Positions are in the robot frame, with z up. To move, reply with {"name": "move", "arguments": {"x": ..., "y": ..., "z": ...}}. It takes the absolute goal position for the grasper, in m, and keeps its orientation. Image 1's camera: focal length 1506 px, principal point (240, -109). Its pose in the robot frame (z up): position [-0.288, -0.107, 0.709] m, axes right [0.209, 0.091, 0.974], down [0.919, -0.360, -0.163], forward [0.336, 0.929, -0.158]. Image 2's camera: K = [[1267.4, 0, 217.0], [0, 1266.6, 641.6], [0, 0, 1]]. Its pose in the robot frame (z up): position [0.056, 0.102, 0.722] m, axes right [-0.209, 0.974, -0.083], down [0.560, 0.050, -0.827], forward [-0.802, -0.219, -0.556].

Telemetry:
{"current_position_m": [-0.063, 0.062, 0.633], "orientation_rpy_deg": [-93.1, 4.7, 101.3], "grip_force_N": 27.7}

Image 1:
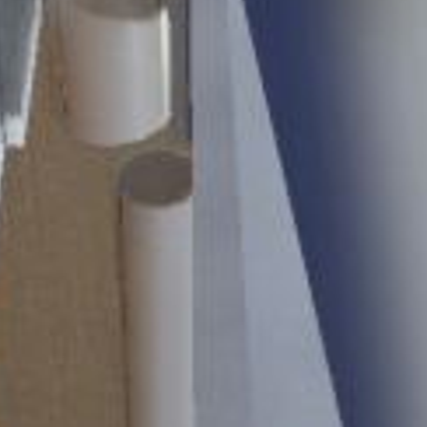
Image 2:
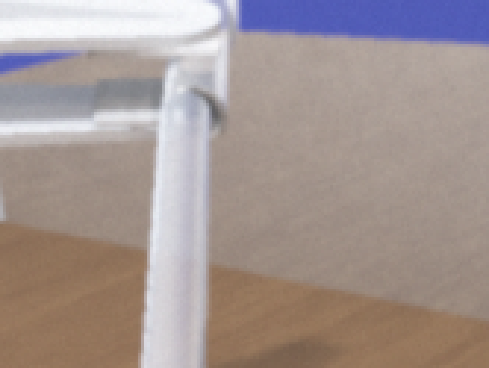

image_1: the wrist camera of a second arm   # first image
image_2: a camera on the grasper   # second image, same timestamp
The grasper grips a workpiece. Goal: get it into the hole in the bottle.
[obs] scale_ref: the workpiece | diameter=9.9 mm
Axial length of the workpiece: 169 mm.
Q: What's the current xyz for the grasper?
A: [-0.063, 0.062, 0.633]
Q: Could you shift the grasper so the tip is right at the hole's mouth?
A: {"name": "move", "arguments": {"x": -0.073, "y": 0.061, "z": 0.630}}
